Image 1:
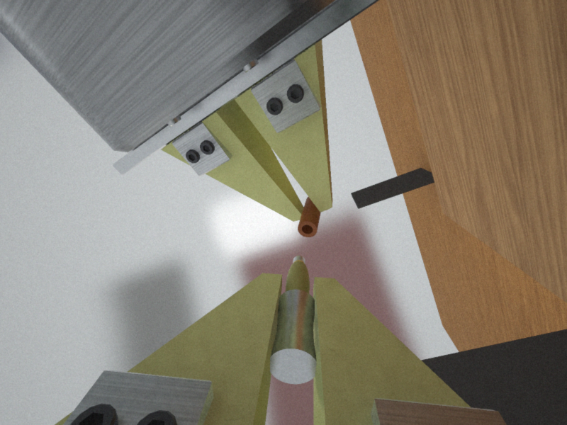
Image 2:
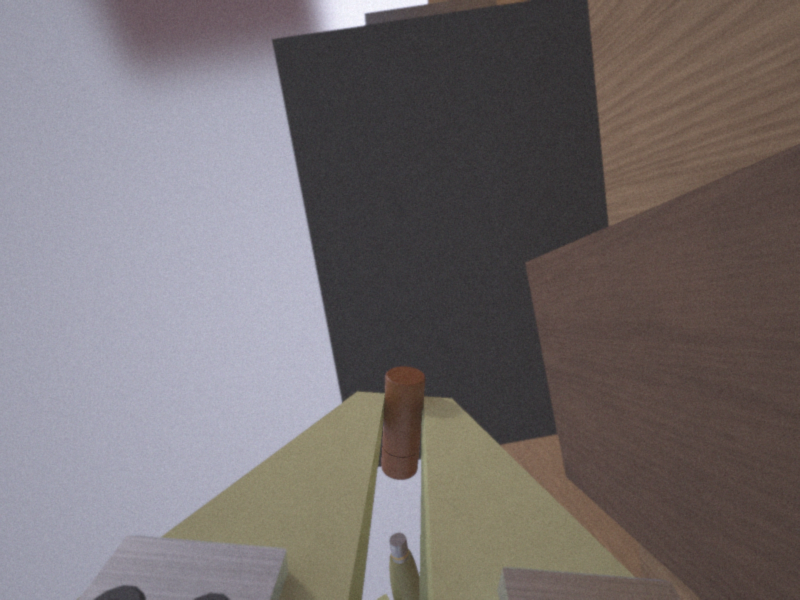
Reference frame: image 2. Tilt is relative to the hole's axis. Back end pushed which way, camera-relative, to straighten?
Away from the camera.
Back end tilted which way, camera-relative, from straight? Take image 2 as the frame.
Toward the camera.
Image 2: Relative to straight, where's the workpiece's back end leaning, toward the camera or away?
It's leaning toward the camera.
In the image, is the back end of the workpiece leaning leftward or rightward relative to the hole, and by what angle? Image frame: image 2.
Rightward, 12°
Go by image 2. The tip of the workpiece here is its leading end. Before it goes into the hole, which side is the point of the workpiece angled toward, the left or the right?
It's angled toward the left.
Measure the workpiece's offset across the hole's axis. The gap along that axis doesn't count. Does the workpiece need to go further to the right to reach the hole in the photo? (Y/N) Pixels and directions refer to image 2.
N
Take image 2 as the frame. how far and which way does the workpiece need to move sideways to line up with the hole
0.7 mm left
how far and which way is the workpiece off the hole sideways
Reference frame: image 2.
0.7 mm right
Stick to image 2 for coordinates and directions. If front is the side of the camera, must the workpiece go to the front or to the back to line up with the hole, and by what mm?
To the back, 0.9 mm.
